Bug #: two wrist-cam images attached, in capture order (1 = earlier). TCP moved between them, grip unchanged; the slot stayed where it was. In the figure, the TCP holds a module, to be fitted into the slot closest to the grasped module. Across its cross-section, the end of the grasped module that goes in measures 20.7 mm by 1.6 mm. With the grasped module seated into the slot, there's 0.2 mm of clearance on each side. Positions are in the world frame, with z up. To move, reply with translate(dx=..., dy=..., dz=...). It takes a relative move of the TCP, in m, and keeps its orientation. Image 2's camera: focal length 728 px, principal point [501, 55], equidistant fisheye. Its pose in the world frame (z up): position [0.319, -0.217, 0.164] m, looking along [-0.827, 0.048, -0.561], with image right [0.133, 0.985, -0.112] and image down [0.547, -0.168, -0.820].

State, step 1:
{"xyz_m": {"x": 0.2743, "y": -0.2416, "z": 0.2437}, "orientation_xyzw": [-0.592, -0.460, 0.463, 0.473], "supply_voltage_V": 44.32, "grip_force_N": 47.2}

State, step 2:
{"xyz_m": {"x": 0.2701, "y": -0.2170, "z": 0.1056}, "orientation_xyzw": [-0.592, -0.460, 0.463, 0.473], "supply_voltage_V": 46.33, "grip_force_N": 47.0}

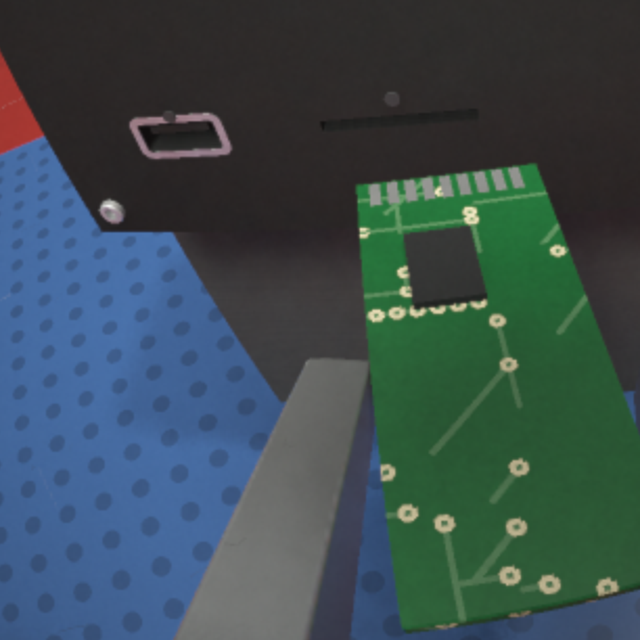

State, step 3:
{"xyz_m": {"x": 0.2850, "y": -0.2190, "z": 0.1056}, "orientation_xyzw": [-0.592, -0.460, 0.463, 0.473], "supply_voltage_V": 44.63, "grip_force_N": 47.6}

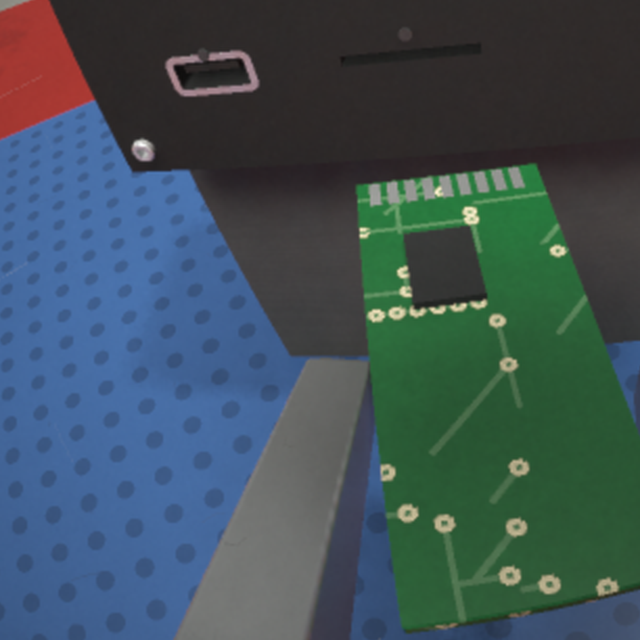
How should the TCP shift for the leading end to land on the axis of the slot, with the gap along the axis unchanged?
translate(dx=-0.0010, dy=-0.0071, dz=-0.0004)

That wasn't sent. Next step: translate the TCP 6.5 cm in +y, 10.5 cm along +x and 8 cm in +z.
translate(dx=0.1050, dy=0.0650, dz=0.0800)
